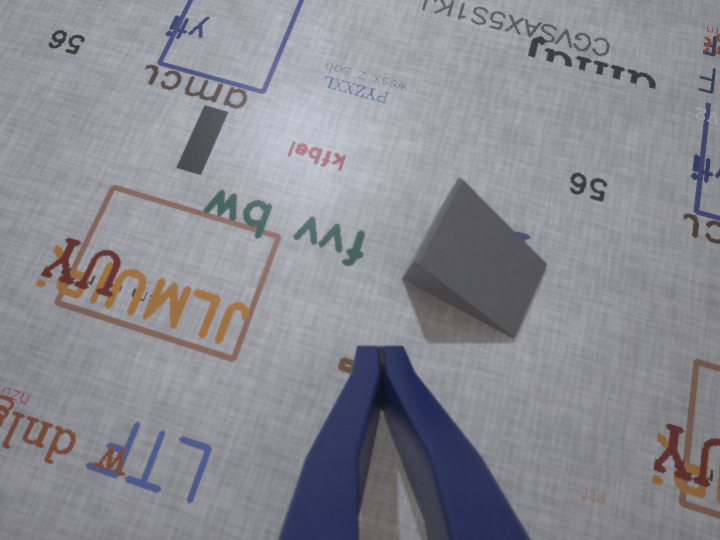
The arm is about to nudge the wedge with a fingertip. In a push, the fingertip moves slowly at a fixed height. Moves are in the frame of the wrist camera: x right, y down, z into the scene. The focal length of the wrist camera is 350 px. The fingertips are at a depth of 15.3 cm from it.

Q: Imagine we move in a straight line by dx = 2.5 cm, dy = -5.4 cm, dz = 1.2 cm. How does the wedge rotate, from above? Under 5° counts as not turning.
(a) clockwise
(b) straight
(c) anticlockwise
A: a

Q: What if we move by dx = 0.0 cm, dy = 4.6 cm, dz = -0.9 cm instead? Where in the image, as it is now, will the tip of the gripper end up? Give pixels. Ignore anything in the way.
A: (381, 487)

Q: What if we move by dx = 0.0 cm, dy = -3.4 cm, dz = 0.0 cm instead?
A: (379, 290)
